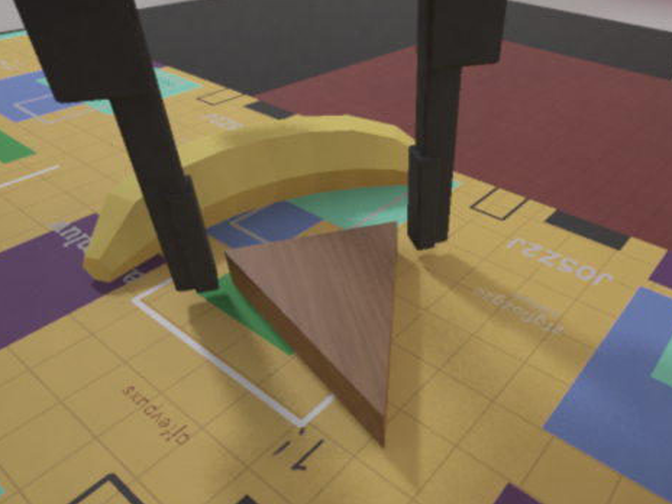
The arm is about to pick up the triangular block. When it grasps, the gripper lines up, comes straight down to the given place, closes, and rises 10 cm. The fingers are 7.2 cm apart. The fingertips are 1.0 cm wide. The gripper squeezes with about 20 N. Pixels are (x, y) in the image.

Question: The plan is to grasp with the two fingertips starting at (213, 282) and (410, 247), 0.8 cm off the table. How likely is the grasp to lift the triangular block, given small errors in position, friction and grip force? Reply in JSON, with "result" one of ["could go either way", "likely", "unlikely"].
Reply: {"result": "likely"}
